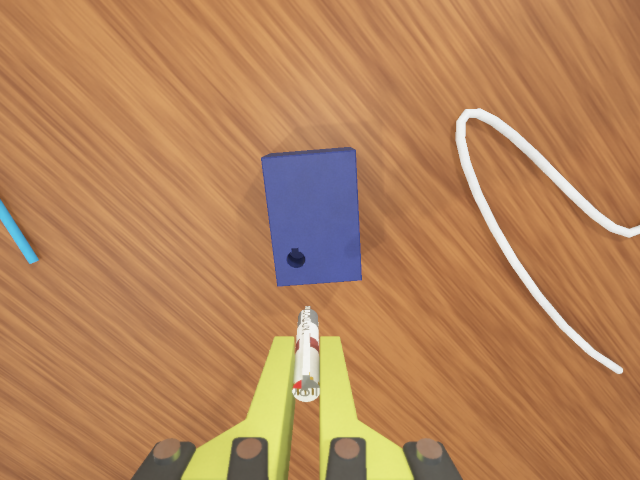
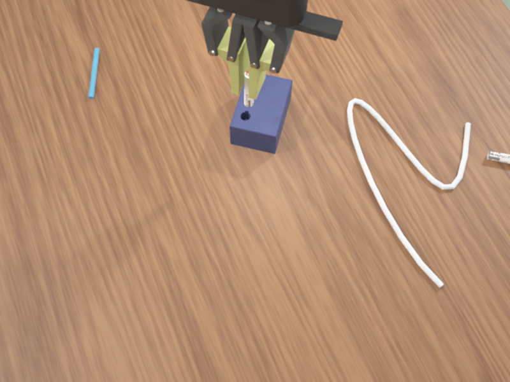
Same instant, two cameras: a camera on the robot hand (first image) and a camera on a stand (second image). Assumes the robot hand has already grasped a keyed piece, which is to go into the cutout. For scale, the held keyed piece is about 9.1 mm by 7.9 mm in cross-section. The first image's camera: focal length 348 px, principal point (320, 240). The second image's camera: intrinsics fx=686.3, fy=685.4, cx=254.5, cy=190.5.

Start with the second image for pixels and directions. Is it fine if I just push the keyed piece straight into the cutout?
No. Roll the keyed piece 5 degrees counterclockwise, as seen from its rear end. Shift the keyed piece 0.0031 m left and 0.0118 m farther from the camera. Then push it straight in.
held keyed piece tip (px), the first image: (308, 317)
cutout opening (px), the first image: (296, 259)
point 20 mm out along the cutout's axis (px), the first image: (293, 276)
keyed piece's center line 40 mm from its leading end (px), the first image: (306, 389)
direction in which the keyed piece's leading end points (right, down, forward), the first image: [-0.02, -0.30, 0.95]
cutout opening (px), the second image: (245, 116)
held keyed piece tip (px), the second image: (248, 103)
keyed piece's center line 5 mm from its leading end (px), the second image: (248, 99)
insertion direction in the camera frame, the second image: [-0.01, 0.45, 0.89]
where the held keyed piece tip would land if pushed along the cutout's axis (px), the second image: (248, 127)
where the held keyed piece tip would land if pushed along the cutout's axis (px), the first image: (310, 278)
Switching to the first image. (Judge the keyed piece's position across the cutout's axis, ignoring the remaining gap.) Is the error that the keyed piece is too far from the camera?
Yes
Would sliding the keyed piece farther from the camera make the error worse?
Yes
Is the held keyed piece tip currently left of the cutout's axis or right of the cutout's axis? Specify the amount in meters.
right, 0.0080 m
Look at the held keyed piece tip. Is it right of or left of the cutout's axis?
right
